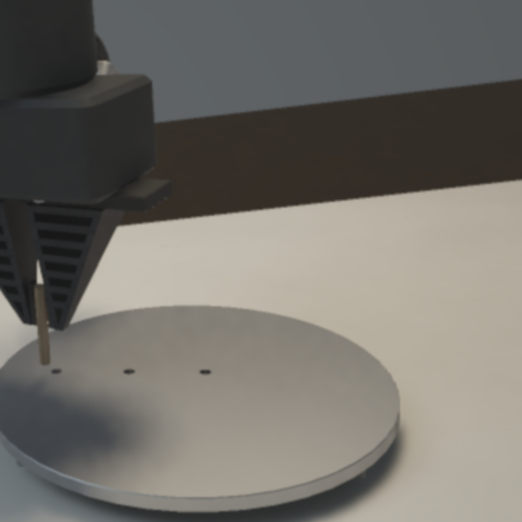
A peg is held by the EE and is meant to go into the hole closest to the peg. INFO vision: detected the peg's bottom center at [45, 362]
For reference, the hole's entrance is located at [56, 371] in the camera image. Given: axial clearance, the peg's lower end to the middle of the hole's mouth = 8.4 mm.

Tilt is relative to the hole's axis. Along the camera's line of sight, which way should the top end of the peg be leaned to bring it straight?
Away from the camera
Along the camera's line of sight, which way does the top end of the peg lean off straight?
Toward the camera
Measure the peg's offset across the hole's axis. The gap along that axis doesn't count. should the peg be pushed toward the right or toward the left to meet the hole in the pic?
toward the right
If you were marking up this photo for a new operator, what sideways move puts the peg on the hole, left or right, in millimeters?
Right, 4.6 mm
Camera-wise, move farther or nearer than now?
Farther
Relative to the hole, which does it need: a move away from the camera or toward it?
away
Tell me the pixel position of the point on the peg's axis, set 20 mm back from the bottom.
[42, 323]
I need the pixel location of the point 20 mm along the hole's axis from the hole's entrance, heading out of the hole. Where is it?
[52, 330]
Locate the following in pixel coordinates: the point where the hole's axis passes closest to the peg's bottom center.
[54, 354]
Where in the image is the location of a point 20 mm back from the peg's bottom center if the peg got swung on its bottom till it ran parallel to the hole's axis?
[40, 320]
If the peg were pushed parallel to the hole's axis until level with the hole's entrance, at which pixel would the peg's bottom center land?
[46, 379]
